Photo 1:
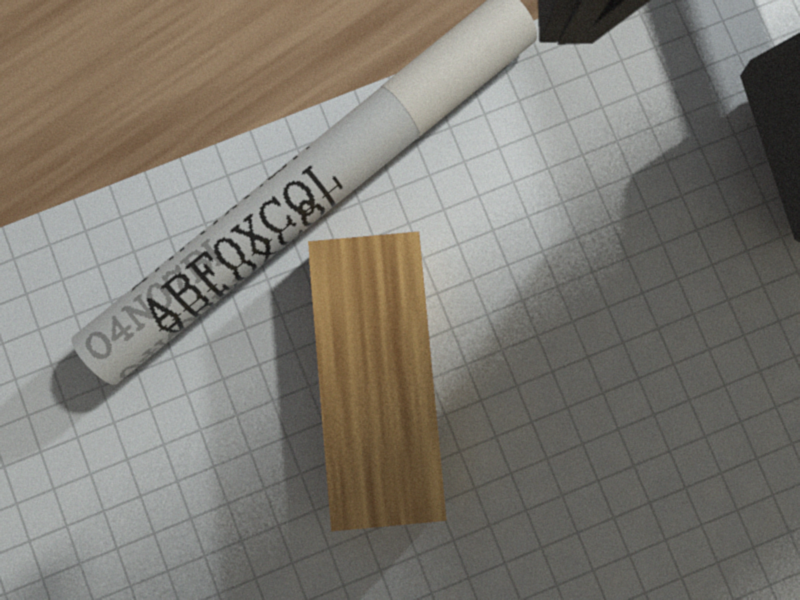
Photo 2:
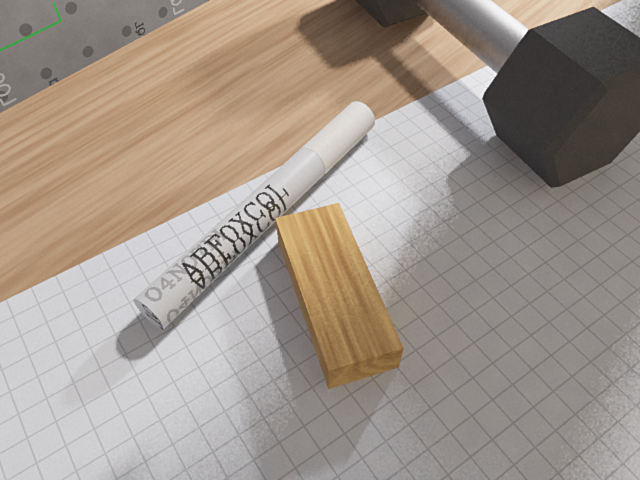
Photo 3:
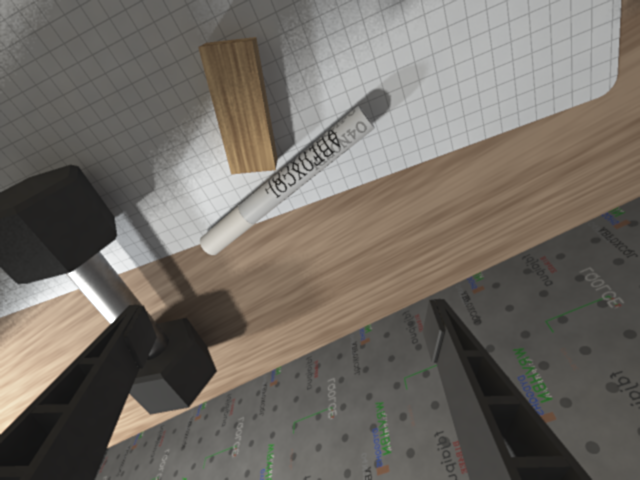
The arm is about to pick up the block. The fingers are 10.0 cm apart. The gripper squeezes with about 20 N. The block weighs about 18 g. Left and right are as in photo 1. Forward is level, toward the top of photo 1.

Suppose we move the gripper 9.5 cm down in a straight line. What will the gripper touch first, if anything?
Nothing
